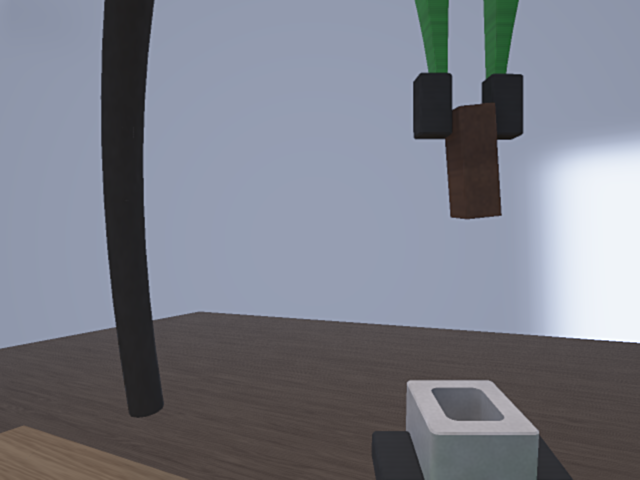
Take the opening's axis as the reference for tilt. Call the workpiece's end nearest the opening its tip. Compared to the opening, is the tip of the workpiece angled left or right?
Right.
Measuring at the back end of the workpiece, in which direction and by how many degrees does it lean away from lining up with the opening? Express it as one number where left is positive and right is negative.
+6°
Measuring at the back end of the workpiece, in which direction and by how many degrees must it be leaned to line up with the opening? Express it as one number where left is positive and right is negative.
-6°
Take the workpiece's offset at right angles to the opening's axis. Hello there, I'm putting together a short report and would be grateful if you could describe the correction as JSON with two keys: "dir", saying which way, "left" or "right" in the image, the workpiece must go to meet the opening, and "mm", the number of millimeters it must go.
{"dir": "left", "mm": 0.6}
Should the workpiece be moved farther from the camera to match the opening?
No
